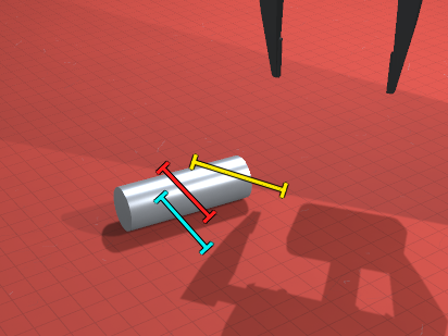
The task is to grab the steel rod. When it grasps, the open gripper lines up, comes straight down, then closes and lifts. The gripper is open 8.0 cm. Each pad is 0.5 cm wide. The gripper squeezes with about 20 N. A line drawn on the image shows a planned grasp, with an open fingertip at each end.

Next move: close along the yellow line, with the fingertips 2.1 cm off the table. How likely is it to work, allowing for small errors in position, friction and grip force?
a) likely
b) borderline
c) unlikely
c
